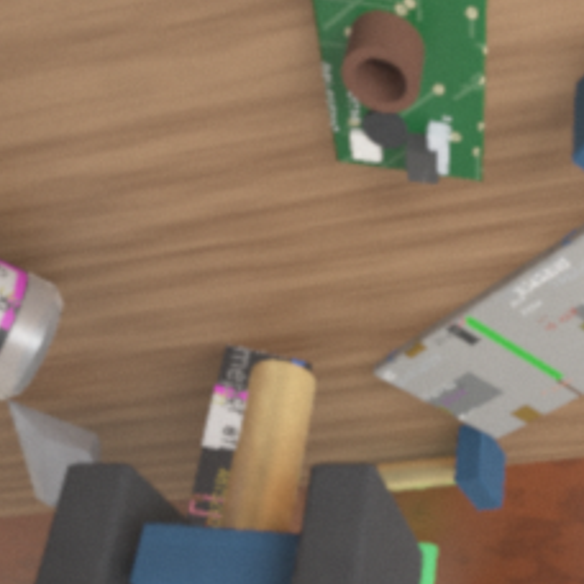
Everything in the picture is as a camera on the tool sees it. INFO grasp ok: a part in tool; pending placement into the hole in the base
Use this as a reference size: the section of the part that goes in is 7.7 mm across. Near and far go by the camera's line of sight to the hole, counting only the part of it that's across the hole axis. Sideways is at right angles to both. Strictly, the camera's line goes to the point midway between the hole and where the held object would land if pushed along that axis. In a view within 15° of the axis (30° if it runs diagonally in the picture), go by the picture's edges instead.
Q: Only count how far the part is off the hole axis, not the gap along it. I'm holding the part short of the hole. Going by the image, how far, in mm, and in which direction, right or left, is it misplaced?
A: 6 mm, left
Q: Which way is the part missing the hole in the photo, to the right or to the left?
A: It's missing it to the left.
